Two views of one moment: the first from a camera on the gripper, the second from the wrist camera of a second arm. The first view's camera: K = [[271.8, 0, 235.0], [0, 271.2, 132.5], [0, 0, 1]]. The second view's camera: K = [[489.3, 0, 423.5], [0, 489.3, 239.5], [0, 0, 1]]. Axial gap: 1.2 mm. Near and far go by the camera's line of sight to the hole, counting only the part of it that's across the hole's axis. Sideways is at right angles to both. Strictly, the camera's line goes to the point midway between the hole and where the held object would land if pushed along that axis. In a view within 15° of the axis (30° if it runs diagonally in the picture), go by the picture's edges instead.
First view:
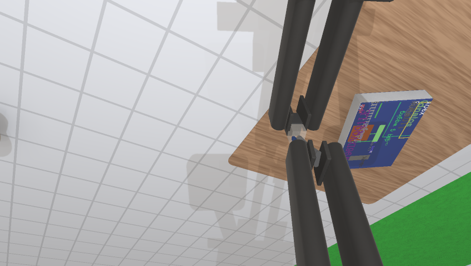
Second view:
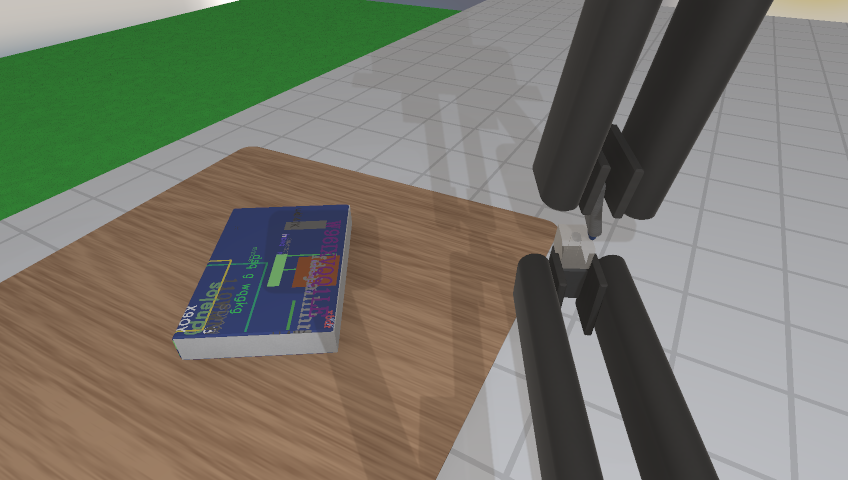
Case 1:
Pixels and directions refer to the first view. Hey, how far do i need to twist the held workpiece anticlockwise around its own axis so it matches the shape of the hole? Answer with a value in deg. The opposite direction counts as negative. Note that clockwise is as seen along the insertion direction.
0
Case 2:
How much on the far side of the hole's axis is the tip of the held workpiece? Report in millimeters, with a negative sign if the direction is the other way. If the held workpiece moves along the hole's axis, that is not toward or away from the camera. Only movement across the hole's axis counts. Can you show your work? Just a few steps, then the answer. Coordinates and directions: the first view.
The first view: tip at (292,137), hole at (298,137)
The second view: tip at (591,236), hole at (576,236)
Let g be the gap along the axis, d the offset away from the first view's camera, and s the offset to the right in the first view
s ≈ -3.2 mm
In the first view it looks -1.3 mm out along the axis: 0.64 g + 0.77 d + 0.01 s = -1.3
In the second view it looks 4.0 mm across the axis (right is positive): -0.77 d - 0.64 s = 4.0
Solving: g = 1.1 mm, d = -2.5 mm
So: -2.5
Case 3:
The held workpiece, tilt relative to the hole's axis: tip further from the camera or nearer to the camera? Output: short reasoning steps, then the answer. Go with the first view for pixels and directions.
Tip at (292,137)
20 mm back along its center line: (309,152)
If it were straight, that would be at (301,158)
The difference has a component of 1.2 px nearer to the camera
At about 1.27 px/mm, that's 1.2 / 1.27 = 0.9 mm
Its tail end leans asin(0.9 / 20) = 3° that way, so its tip points further from the camera
So: Further
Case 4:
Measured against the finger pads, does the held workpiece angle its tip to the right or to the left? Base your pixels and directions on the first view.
Left
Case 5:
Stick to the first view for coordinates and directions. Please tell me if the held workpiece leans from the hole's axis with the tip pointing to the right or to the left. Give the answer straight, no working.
Left
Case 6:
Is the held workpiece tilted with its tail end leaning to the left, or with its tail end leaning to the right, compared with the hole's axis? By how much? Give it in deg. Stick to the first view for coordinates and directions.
Right, 17 degrees
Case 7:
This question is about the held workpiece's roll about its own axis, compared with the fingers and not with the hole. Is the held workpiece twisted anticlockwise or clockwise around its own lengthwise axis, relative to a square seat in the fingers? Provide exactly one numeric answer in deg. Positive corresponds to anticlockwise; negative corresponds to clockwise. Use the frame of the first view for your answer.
3
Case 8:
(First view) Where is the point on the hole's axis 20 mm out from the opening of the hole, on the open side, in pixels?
(306,158)
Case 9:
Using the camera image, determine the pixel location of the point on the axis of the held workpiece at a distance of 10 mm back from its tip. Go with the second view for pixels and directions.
(593,216)
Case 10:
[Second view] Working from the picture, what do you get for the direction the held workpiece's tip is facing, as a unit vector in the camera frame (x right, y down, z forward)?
[0.25, 0.53, 0.81]
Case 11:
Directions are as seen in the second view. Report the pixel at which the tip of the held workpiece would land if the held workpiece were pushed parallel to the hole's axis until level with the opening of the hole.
(590,239)
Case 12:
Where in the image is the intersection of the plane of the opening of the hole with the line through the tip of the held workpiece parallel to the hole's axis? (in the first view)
(292,136)
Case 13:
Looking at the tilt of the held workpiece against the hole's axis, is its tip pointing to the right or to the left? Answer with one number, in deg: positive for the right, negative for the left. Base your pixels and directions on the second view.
8
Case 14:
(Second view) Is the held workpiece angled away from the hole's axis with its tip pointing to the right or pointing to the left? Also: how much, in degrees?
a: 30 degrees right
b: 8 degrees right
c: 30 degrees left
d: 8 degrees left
b
